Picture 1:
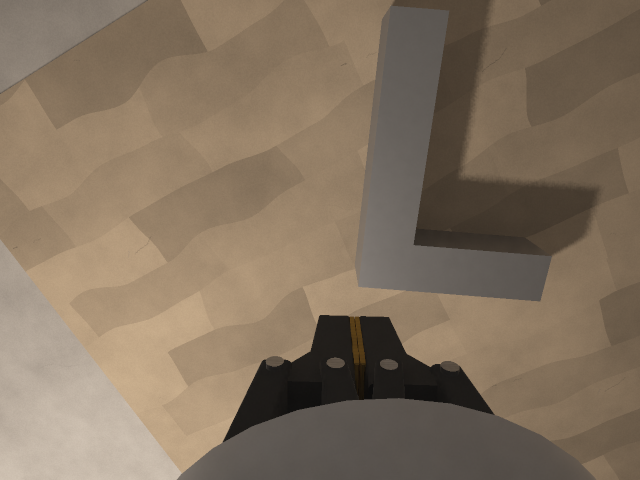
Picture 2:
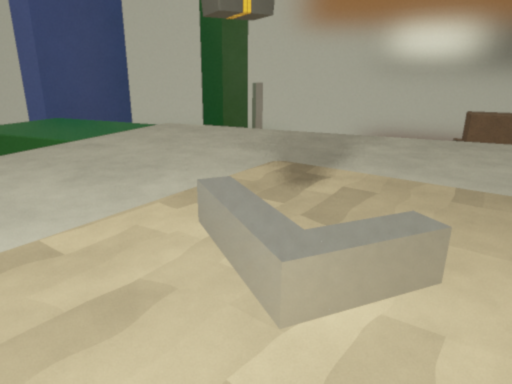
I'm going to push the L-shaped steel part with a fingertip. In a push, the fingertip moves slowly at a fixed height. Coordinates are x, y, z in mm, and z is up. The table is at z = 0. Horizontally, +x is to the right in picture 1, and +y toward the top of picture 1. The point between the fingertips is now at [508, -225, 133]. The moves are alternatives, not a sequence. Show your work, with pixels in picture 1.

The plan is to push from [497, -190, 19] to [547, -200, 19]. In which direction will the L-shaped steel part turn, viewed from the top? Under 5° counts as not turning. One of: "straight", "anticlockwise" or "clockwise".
Center of mass: [421, 196]
Path: [323, 176] to [413, 194]
Looking along the push, its line passes 1 mm left of the center of mass.
That leaves almost no lever to turn it.
Answer: straight

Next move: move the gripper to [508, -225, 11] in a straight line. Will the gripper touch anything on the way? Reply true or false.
Path of the gripper's tip: [353, 341] to [341, 232]
Height above the table: 133 mm to 11 mm
After 100 mm, a finger hits the L-shaped steel part at [362, 259].
Answer: true

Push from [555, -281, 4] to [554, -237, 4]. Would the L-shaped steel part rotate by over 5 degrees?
Center of mass: [421, 196]
Path: [413, 312] to [416, 247]
Looking along the push, its line passes 1 mm right of the center of mass.
That leaves almost no lever to turn it.
Answer: No.

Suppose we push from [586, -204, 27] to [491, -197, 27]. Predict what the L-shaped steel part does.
Center of mass: [421, 196]
Path: [488, 204] to [311, 190]
The line of the push goes through the center of mass.
That leaves almost no lever to turn it.
Answer: It slides along with almost no turn.

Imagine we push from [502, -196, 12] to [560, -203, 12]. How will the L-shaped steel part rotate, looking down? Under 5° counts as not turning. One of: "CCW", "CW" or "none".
Center of mass: [421, 196]
Path: [332, 183] to [434, 195]
The line of the push goes through the center of mass.
That leaves almost no lever to turn it.
Answer: none

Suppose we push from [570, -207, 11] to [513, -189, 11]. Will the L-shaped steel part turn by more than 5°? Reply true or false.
Center of mass: [421, 196]
Path: [450, 202] to [351, 171]
Looking along the push, its line passes 1 mm right of the center of mass.
That leaves almost no lever to turn it.
Answer: false

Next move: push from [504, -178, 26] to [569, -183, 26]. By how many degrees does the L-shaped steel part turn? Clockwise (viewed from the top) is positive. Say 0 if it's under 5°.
Center of mass: [421, 196]
Path: [336, 155] to [459, 165]
Looking along the push, its line passes 20 mm left of the center of mass.
Pushing on the left turns it clockwise.
Answer: 26

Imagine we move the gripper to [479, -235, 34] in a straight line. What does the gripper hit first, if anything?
Path of the gripper's tip: [353, 341] to [290, 261]
Height above the table: 133 mm to 34 mm
Nothing is in the way.
Answer: Nothing
